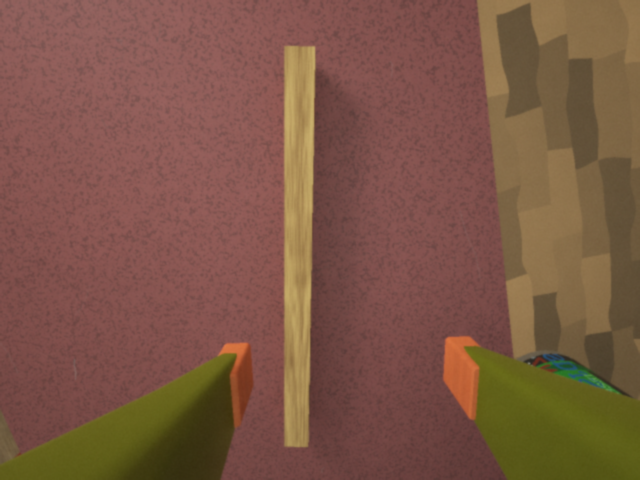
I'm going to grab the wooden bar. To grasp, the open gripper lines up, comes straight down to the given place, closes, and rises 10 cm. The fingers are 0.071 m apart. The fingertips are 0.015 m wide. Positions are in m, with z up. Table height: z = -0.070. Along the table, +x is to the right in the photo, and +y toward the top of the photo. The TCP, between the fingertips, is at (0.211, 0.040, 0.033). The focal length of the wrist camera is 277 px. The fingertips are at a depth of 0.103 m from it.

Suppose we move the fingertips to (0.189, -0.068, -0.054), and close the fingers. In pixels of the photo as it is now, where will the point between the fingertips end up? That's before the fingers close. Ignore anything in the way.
(303, 423)

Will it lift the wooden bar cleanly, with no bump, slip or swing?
Yes.
